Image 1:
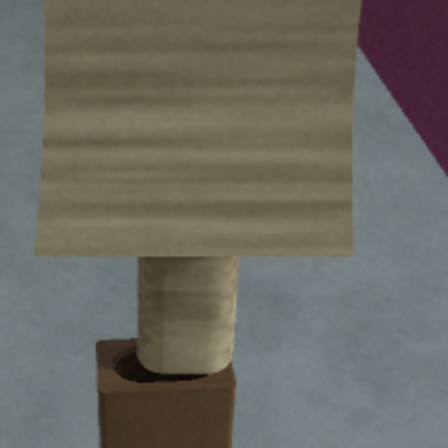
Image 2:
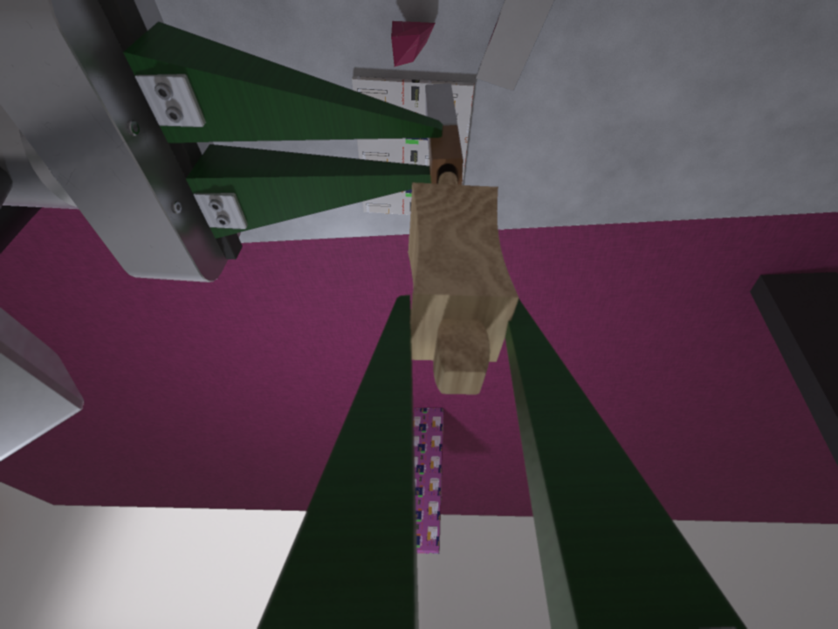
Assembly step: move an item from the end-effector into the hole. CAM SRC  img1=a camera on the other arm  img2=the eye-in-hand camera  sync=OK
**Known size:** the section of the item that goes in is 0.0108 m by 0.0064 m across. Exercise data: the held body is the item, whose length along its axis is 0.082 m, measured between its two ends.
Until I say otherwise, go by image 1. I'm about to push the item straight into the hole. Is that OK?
No. Twist the item 5° counterclockwise, as seen from its tail end. Shift the item 2.3 mm left. Then guide it straight in.
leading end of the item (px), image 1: [184, 358]
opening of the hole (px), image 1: [163, 362]
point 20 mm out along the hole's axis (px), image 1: [166, 198]
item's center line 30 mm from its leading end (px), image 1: [194, 98]
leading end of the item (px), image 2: [447, 184]
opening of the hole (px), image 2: [447, 177]
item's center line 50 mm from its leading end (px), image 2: [455, 288]
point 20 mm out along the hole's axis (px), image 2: [451, 214]
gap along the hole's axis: 0.5 mm
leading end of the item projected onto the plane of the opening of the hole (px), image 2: [447, 183]
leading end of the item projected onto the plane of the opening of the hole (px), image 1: [184, 361]
